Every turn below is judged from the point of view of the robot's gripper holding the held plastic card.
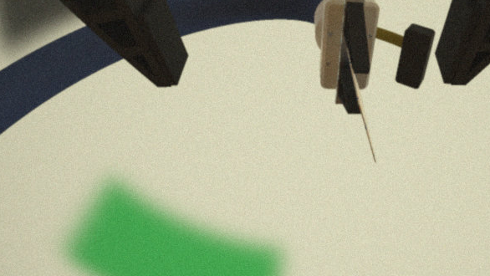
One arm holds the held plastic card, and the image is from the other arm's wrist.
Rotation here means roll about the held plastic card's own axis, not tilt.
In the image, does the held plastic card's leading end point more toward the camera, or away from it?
toward

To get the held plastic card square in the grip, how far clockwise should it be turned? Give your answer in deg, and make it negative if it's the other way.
-20
